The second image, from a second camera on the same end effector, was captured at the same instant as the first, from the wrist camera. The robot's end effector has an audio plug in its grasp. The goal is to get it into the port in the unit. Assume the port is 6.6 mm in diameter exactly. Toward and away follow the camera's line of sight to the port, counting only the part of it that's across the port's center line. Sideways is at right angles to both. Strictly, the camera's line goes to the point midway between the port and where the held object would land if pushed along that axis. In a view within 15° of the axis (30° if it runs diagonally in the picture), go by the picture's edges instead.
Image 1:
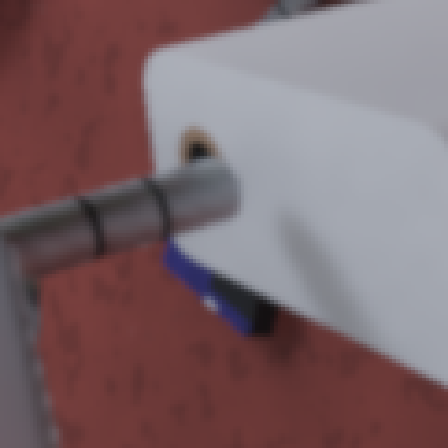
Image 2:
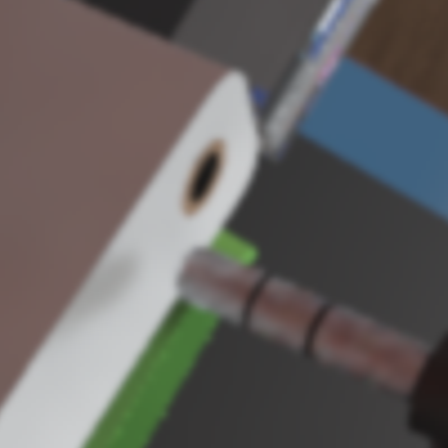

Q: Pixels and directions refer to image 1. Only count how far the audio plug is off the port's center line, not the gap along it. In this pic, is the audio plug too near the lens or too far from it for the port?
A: Too near
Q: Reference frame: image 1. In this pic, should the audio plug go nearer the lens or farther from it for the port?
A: Farther
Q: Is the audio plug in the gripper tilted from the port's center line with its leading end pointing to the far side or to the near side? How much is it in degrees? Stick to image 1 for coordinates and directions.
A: 1° to the near side
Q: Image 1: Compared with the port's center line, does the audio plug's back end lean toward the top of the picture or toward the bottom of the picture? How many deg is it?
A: 1° down
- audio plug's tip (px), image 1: (230, 186)
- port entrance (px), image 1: (203, 170)
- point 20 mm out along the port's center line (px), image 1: (40, 215)
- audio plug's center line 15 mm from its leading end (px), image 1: (101, 223)
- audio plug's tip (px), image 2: (185, 267)
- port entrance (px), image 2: (204, 177)
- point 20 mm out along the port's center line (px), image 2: (362, 249)
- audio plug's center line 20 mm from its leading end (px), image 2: (346, 341)
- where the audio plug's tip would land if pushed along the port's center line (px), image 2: (159, 255)
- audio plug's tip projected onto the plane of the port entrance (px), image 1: (257, 178)
